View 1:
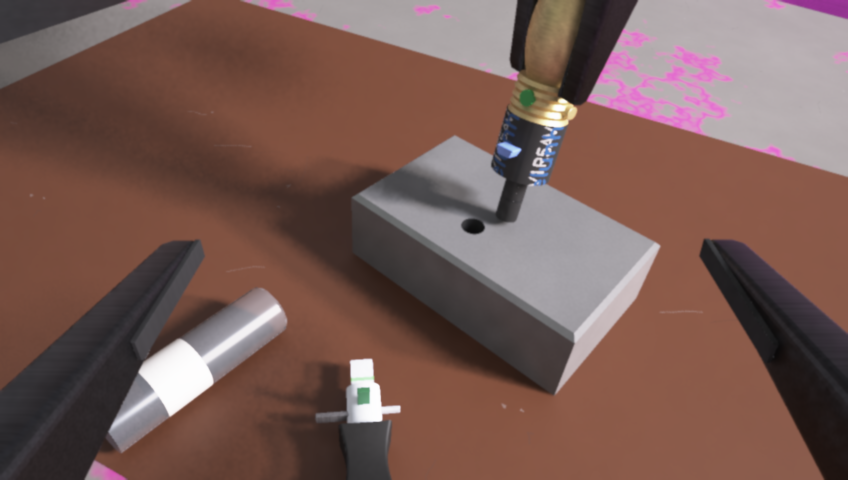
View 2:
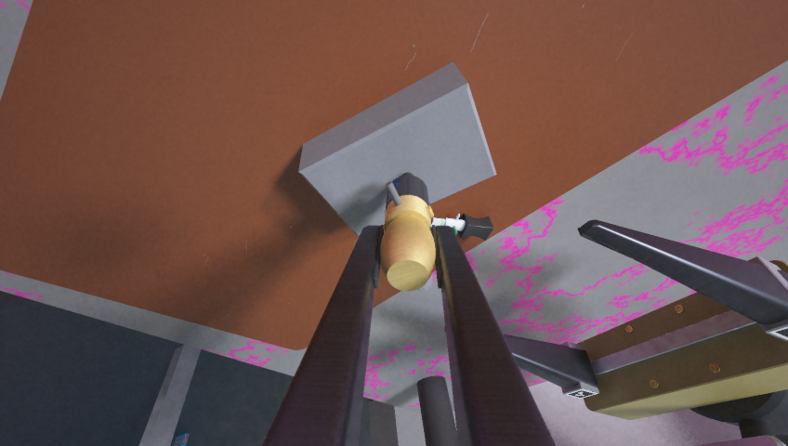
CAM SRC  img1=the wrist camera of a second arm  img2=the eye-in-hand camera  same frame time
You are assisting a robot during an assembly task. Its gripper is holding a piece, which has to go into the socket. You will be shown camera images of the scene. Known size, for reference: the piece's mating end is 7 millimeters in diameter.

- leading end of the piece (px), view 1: (505, 217)
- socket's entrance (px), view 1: (473, 226)
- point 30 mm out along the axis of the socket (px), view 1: (486, 146)
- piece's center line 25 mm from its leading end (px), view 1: (528, 144)
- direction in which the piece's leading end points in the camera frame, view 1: [-0.21, 0.84, 0.50]
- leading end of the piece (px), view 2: (407, 178)
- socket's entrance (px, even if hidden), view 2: (403, 193)
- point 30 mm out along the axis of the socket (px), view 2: (412, 234)
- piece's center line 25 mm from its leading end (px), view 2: (407, 203)
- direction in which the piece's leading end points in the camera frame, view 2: [0.03, -0.55, 0.83]
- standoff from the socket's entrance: 0.002 m
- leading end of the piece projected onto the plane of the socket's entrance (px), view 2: (407, 176)
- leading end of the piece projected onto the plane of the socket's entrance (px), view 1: (504, 222)
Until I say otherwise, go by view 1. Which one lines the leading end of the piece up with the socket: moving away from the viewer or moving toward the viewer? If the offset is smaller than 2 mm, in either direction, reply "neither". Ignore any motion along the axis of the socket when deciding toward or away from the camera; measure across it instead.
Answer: toward
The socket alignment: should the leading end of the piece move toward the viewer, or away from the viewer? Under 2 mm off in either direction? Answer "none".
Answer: toward
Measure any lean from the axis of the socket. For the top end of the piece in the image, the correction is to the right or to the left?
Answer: left
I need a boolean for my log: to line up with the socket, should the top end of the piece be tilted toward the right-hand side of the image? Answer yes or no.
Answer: no
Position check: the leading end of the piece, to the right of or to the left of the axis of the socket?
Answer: right
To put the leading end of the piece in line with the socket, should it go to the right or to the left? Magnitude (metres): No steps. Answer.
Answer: 0.010 m left
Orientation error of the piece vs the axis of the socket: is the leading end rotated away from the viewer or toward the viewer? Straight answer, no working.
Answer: toward
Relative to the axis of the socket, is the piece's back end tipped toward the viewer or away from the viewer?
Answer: away
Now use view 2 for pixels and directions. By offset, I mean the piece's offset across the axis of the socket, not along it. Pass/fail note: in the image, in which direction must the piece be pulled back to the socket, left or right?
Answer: Left
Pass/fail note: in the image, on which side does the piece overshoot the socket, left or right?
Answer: Right
